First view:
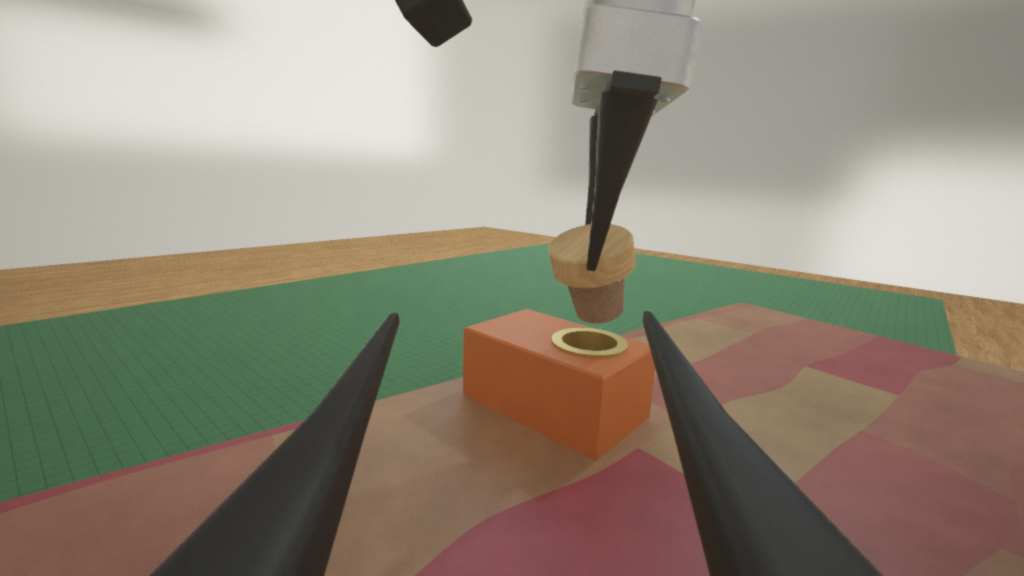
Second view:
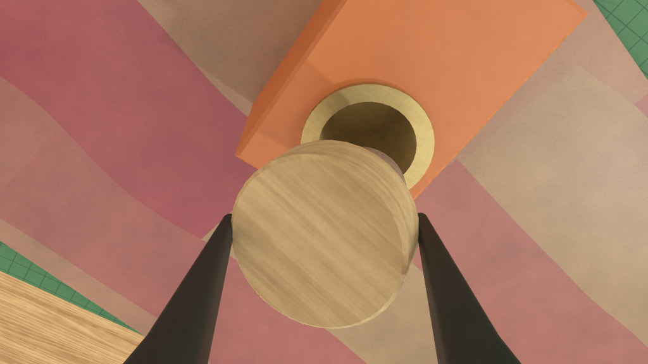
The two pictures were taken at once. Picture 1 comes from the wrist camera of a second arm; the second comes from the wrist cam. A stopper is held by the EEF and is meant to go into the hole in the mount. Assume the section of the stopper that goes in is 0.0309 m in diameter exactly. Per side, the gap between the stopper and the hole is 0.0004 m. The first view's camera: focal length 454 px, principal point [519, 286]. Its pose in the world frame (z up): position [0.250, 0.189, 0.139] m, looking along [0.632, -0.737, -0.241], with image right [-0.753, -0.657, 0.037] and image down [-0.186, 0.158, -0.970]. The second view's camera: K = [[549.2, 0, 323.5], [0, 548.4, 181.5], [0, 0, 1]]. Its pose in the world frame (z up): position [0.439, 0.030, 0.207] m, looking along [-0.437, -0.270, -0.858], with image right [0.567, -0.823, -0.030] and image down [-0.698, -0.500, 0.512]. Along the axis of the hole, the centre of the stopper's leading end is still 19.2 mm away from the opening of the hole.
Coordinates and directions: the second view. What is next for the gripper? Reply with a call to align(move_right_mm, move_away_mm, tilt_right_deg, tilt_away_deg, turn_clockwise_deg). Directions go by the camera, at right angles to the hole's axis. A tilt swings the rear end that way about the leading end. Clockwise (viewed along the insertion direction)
align(2.1, -3.9, 16, 14, 0)
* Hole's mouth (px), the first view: [589, 340]
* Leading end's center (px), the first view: [599, 309]
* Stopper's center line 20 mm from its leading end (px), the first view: [595, 278]
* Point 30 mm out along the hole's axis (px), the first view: [593, 289]
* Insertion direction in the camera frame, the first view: [-0.04, 0.97, 0.24]
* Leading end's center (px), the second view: [363, 189]
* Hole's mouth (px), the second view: [367, 147]
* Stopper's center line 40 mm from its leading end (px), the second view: [317, 242]
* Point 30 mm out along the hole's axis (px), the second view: [371, 197]
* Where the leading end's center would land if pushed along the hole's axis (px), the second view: [361, 158]
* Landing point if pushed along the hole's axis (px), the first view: [596, 341]

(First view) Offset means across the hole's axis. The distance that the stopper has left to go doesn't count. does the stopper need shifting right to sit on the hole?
no

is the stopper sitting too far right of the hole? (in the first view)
yes
